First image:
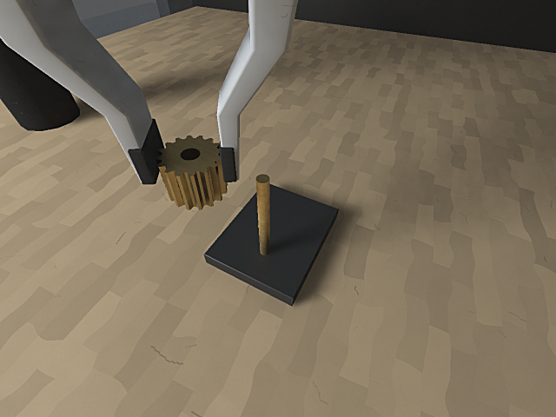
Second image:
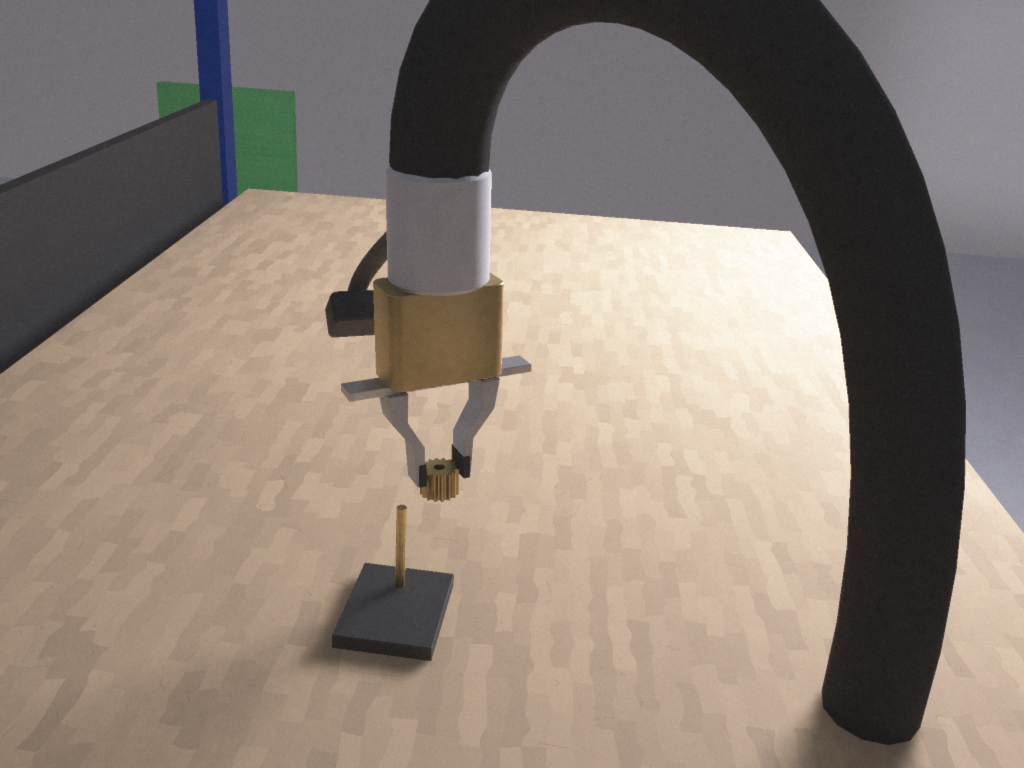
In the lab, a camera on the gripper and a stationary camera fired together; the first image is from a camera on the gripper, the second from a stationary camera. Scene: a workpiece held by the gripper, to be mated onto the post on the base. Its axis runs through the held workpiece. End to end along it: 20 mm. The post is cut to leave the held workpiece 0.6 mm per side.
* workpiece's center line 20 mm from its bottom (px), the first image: [190, 154]
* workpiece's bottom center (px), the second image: [439, 492]
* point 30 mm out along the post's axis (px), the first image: [260, 124]
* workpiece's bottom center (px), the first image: [198, 188]
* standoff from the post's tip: 1.8 mm
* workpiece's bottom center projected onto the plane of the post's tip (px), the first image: [199, 191]
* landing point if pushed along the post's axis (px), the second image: [439, 494]
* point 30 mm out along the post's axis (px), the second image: [402, 469]

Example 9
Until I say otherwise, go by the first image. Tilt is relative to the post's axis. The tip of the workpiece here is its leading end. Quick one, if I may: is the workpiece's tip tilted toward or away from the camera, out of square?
Away

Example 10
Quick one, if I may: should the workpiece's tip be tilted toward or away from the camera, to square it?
Toward
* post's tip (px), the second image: [401, 507]

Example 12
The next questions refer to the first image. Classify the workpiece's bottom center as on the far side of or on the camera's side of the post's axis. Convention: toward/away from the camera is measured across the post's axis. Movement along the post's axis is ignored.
camera's side

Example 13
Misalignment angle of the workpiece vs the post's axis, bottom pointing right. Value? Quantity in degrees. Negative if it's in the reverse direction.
-2

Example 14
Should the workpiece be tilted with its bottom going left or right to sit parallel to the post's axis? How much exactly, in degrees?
right, 2°
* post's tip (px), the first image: [262, 178]
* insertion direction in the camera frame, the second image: [-0.07, 0.91, 0.42]
